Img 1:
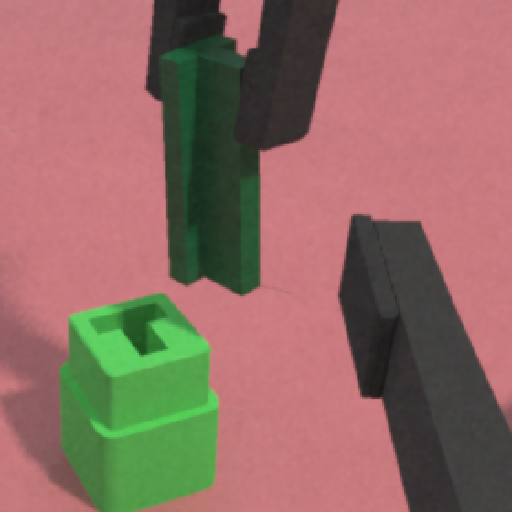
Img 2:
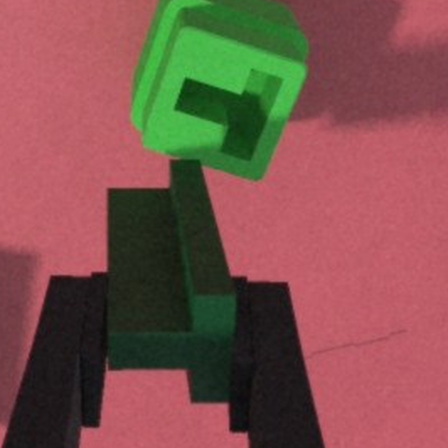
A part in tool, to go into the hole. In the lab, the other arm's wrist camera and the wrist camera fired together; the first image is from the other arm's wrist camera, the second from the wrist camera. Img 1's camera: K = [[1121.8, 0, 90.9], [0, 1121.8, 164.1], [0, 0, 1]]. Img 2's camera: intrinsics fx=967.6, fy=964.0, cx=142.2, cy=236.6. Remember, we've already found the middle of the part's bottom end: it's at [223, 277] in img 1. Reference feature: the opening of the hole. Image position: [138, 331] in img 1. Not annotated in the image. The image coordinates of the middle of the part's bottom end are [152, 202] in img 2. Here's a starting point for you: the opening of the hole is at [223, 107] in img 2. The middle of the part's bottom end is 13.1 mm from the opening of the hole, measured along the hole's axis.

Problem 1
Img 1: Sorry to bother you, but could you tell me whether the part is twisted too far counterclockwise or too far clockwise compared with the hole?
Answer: Counterclockwise
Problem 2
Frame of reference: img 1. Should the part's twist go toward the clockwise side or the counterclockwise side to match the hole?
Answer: clockwise
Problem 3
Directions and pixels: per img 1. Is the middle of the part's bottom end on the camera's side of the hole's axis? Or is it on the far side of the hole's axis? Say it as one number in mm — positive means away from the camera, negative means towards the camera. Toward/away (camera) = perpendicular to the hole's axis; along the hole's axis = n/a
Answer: -0.2
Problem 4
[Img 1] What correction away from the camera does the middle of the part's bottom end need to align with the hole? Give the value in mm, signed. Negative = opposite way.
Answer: 0.2
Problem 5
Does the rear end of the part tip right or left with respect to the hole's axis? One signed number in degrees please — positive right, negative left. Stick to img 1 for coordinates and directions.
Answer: -3.5
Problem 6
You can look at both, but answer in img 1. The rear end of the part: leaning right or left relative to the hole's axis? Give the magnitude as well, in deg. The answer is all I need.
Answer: Left, 3.5°
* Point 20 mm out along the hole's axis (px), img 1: [139, 241]
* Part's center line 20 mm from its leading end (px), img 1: [221, 181]
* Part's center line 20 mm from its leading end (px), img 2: [159, 258]
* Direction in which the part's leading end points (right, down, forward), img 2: [-0.04, -0.41, 0.91]
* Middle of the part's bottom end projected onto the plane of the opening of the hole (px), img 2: [152, 169]
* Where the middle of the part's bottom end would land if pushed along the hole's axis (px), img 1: [220, 335]
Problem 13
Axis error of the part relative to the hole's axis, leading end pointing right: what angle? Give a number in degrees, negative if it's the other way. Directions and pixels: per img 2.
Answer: -2.6
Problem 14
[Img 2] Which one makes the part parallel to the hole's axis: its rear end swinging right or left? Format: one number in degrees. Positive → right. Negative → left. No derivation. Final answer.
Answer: -2.6
